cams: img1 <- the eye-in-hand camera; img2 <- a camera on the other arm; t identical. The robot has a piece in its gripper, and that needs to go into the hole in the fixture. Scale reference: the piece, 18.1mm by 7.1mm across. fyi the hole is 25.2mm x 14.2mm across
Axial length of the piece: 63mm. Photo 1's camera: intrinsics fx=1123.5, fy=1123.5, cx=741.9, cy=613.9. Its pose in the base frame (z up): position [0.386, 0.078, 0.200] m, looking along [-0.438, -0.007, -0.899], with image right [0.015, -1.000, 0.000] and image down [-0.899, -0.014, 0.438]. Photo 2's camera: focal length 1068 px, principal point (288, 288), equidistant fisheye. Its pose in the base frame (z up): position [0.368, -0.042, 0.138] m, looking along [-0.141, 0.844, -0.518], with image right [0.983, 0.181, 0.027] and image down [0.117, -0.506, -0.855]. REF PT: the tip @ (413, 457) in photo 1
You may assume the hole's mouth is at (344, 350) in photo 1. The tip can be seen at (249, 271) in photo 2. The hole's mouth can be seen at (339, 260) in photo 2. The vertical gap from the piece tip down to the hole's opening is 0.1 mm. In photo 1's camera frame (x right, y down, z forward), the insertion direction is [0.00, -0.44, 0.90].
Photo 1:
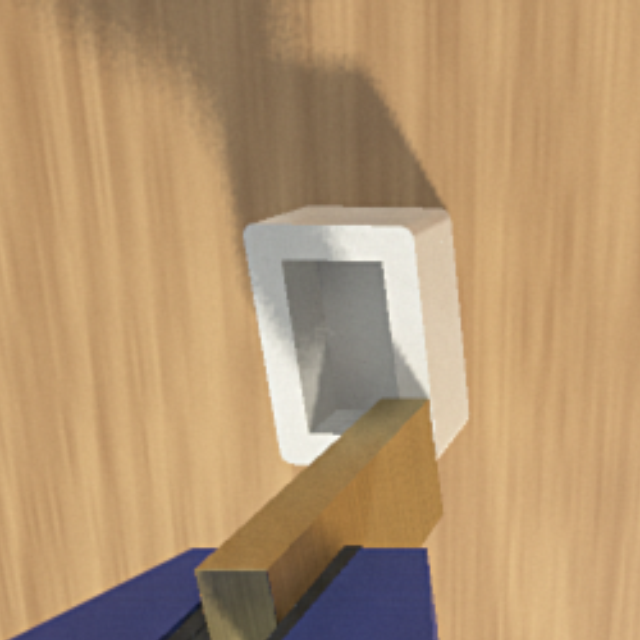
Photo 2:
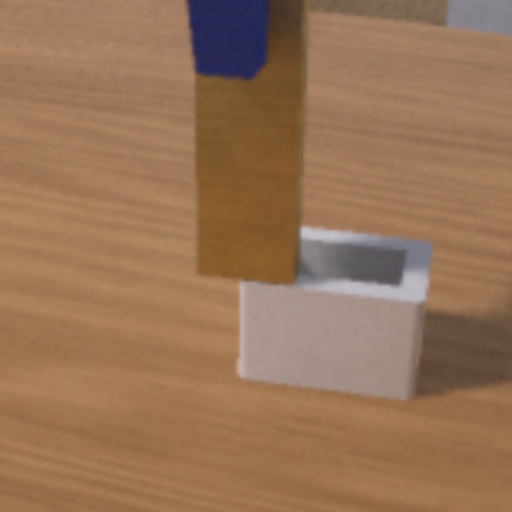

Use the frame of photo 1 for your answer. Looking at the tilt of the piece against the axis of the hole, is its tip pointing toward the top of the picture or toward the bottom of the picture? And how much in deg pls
0°
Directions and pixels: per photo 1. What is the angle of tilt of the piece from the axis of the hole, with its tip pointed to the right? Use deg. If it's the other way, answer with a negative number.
0
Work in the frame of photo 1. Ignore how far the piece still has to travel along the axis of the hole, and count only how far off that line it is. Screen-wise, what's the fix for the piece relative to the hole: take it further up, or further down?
Take it further up on the screen.
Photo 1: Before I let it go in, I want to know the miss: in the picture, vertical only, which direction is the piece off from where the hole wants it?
Down
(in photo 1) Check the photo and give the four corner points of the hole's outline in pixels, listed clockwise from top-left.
(281, 259), (382, 261), (403, 435), (308, 434)
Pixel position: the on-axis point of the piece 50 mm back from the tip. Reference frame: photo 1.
(294, 597)
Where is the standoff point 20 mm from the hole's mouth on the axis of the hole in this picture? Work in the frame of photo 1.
(295, 385)
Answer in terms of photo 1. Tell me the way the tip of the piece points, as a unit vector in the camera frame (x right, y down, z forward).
[0.00, -0.44, 0.90]
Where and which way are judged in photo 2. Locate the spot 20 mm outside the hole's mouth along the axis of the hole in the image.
(344, 165)
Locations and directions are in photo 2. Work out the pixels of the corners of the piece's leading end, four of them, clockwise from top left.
(206, 257), (299, 267), (293, 286), (197, 275)
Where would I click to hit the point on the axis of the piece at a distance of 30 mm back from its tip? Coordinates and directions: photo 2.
(250, 123)
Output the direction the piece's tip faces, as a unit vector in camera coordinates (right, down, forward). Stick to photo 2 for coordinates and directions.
[-0.03, 0.85, 0.52]
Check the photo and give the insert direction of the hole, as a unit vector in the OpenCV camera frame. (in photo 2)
[-0.03, 0.85, 0.52]
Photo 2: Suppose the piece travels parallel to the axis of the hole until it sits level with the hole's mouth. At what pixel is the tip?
(249, 272)
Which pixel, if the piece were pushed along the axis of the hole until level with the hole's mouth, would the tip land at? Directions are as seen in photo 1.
(413, 457)
